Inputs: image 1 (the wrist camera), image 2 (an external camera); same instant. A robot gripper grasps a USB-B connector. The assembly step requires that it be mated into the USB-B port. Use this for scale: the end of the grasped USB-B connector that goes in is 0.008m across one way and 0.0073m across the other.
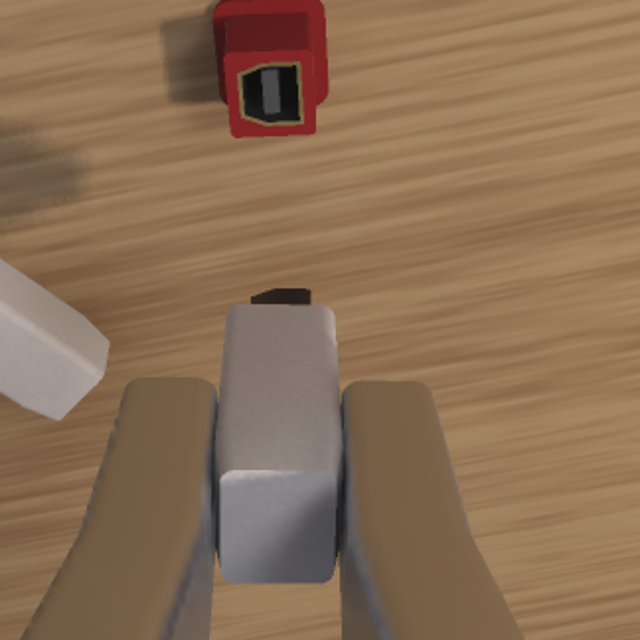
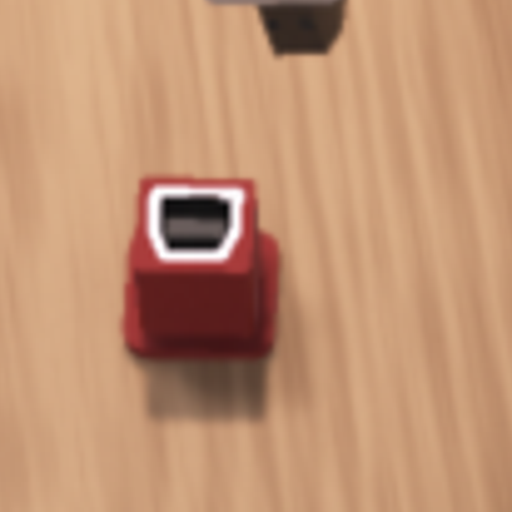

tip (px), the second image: [305, 27]
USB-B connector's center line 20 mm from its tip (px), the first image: [279, 389]

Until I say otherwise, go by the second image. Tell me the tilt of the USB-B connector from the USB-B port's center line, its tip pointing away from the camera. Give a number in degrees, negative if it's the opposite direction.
-2
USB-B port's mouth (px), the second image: [194, 224]
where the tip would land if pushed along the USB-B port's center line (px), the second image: [317, 221]

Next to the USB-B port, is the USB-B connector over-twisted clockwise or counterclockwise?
clockwise

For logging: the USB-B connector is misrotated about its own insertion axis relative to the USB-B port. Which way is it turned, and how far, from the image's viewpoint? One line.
clockwise 4 degrees
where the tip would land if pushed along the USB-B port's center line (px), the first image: [281, 179]
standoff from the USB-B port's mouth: 35.7 mm

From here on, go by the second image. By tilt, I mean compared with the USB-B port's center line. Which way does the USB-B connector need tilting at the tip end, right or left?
Left

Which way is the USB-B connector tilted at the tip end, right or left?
Right
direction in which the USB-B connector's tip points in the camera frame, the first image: [-0.06, -0.45, 0.89]
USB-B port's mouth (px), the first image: [270, 94]
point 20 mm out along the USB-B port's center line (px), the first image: [269, 163]
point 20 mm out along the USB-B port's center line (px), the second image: [184, 118]
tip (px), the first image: [280, 317]

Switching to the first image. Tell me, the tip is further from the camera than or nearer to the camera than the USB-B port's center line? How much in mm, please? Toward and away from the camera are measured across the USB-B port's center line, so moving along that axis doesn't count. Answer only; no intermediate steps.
further, 13.1 mm

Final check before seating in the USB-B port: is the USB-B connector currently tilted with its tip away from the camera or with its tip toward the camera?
It is tilted with its tip 10° away from the camera.
